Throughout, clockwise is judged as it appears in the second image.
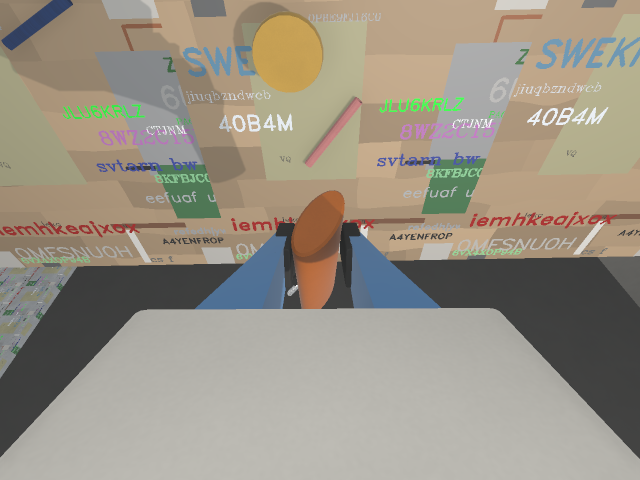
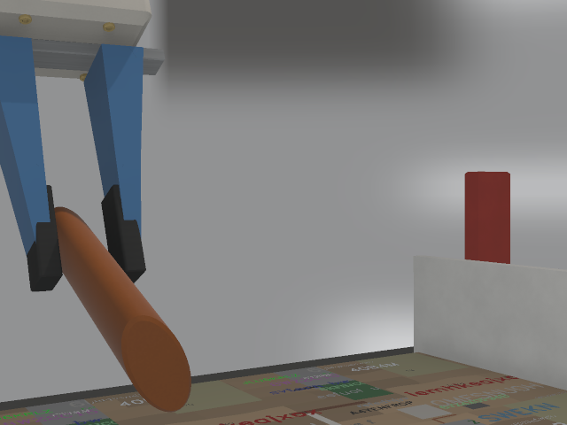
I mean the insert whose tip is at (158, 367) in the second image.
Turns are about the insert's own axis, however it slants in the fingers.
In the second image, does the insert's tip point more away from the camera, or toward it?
toward
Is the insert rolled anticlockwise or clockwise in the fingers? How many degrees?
29° anticlockwise
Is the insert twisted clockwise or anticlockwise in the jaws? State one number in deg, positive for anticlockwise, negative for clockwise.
+29
